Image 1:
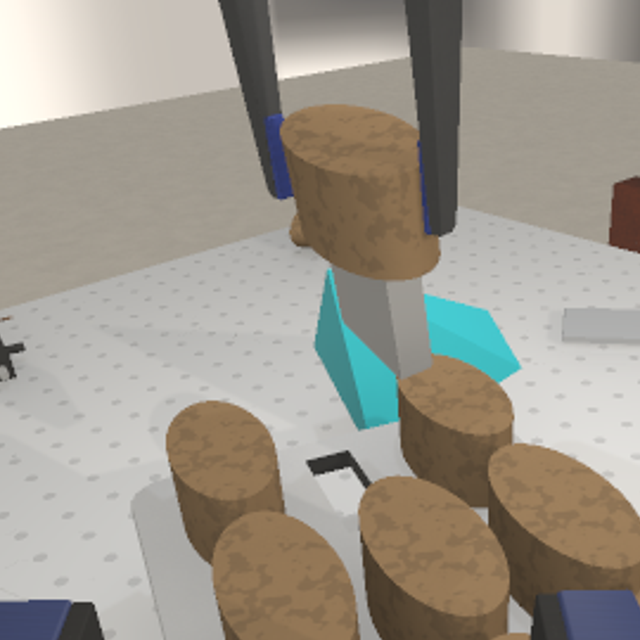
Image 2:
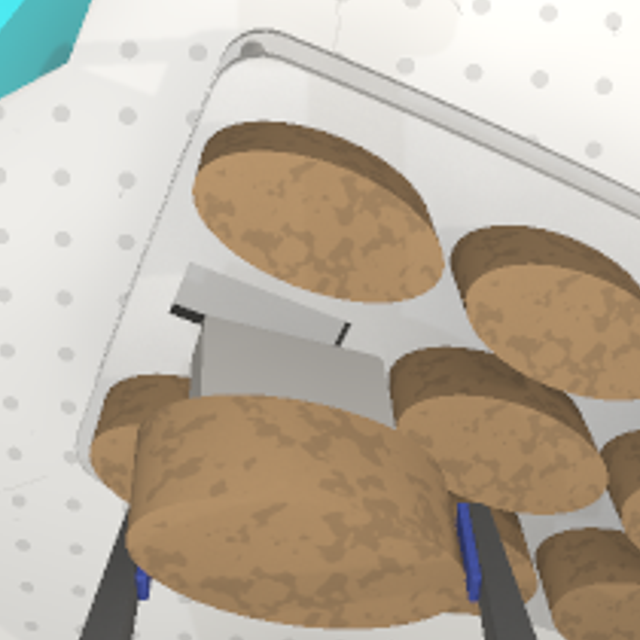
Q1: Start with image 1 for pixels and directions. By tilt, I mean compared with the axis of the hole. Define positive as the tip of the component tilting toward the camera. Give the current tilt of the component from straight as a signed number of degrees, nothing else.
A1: -8
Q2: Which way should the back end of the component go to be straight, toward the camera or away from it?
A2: Away from the camera, by 8°.
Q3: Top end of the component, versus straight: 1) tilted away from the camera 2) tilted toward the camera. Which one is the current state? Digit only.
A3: 2
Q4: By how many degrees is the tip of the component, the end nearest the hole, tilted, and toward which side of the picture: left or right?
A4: 5° to the right
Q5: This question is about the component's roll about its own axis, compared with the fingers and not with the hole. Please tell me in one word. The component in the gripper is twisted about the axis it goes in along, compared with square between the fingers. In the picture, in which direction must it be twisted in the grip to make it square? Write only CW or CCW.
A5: CCW
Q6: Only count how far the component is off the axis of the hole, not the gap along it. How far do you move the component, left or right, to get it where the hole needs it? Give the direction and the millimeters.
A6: 11.6 mm left
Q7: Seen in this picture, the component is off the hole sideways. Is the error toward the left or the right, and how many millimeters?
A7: Toward the right, 11.6 mm
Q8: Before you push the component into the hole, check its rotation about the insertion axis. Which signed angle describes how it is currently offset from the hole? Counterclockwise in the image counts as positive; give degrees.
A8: +5°
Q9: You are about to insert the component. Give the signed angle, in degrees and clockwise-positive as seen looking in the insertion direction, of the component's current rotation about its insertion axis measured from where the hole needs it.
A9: -5°
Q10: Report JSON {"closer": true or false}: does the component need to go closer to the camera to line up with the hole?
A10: {"closer": true}
